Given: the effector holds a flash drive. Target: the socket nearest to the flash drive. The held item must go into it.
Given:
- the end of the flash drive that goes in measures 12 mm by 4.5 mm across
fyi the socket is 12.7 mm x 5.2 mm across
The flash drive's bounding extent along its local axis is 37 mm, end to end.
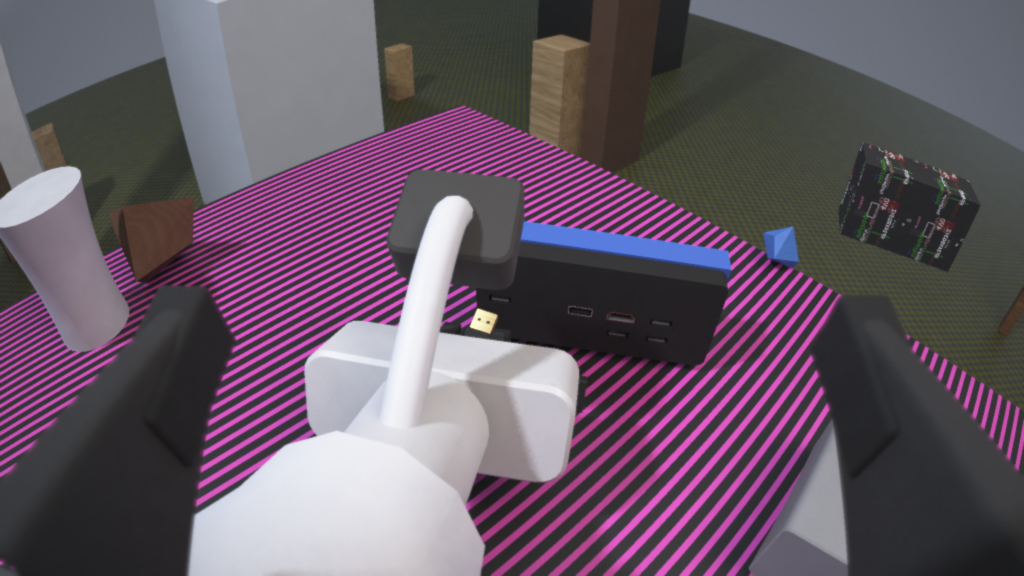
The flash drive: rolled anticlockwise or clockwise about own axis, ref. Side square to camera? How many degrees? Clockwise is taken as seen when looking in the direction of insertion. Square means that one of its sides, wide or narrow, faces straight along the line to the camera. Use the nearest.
16° anticlockwise
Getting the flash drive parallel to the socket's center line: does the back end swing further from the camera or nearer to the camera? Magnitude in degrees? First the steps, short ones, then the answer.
If it were straight, the flash drive would be seen about 45° from end-on
It's seen about 73° from end-on
Its back end leans 73 - 45 = 28° further from the camera, so its tip points nearer to the camera
=> 28° nearer
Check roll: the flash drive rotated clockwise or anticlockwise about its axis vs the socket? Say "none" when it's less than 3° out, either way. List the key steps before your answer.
Across its tip, its midline runs from (478, 309) to (498, 316)
Matched to the socket, that would run from (478, 309) to (498, 316)
So it's rolled about 0°
=> none
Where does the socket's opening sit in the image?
(499, 299)
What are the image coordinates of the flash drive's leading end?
(488, 313)
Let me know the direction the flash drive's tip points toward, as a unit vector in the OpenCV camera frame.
[0.35, -0.87, 0.34]
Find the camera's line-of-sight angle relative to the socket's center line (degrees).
43
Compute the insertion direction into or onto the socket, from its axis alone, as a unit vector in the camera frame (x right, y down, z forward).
[0.20, -0.63, 0.75]
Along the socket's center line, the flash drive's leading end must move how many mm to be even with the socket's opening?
11.2 mm
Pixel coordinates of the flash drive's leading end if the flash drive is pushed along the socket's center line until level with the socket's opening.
(492, 299)
